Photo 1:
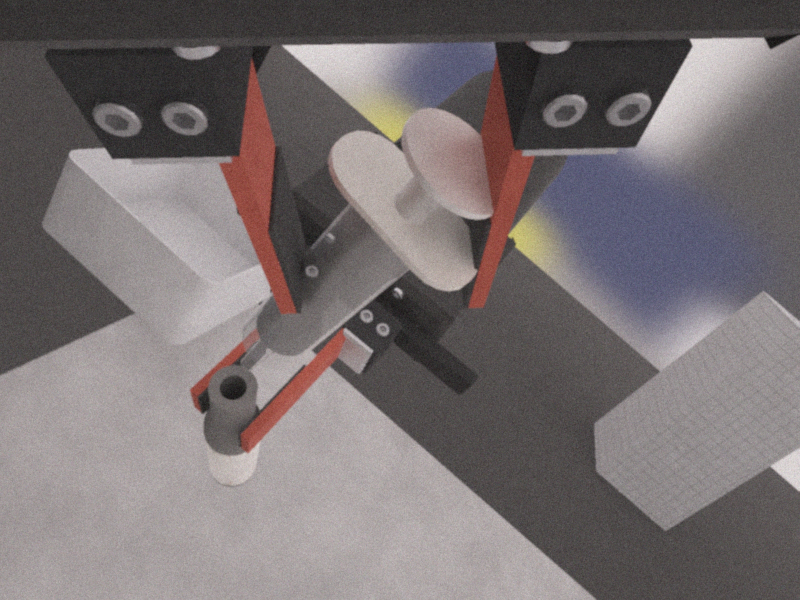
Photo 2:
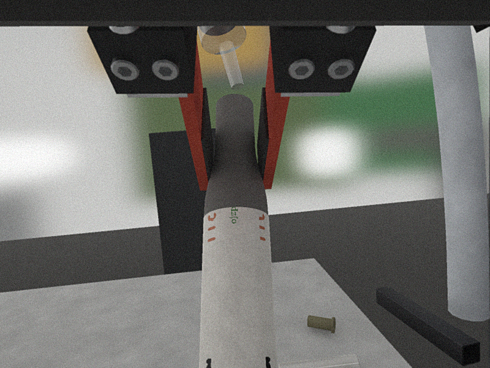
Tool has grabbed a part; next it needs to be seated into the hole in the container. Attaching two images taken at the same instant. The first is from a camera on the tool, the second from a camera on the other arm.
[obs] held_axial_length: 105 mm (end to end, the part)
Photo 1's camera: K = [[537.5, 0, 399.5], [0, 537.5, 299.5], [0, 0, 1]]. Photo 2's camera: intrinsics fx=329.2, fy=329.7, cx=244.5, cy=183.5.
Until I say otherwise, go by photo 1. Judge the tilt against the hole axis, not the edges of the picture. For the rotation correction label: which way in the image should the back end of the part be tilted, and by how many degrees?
Left, 18°
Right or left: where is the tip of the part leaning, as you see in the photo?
left
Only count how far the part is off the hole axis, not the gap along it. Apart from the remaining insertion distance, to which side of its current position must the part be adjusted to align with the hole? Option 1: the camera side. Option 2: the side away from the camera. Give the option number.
1
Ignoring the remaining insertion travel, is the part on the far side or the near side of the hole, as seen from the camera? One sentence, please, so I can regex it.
It is on the far side.
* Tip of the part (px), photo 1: (247, 364)
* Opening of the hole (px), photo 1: (233, 387)
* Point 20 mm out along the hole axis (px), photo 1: (233, 364)
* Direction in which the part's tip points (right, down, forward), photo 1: [-0.55, 0.42, 0.72]
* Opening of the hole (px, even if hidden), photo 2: (234, 106)
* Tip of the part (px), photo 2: (237, 86)
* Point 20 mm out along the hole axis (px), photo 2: (234, 68)
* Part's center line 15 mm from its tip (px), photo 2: (228, 53)
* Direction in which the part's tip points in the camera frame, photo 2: [0.26, 0.94, -0.23]
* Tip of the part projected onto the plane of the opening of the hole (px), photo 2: (237, 93)
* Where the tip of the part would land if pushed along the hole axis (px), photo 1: (247, 368)
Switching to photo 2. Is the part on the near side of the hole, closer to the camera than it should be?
Yes
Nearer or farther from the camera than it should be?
nearer
